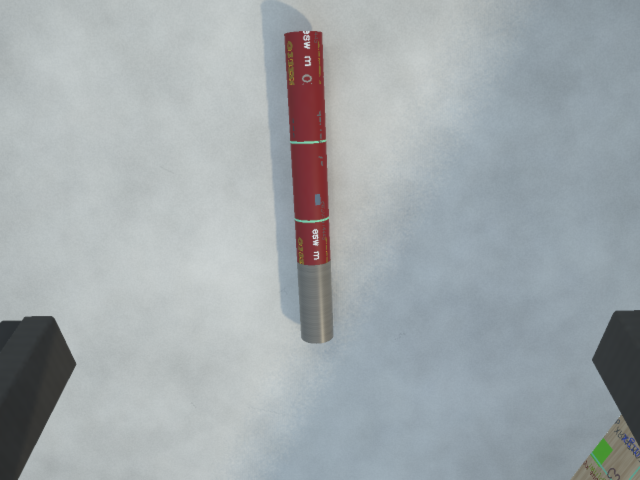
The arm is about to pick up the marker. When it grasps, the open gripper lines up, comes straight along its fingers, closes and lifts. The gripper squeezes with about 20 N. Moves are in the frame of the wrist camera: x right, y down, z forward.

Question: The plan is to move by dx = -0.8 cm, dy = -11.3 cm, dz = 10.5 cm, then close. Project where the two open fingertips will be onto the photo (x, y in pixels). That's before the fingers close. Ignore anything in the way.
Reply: [181, 5] and [432, 0]

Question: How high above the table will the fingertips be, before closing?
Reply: 1.6 cm

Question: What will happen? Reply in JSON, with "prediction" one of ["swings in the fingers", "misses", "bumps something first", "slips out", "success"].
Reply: {"prediction": "misses"}

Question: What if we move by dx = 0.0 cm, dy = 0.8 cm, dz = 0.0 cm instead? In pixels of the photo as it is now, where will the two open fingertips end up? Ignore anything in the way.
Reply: [67, 380] and [600, 376]

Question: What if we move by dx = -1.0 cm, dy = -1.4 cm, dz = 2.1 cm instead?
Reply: [68, 263] and [503, 258]

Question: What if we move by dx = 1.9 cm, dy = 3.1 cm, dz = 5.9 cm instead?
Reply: [226, 400] and [553, 398]
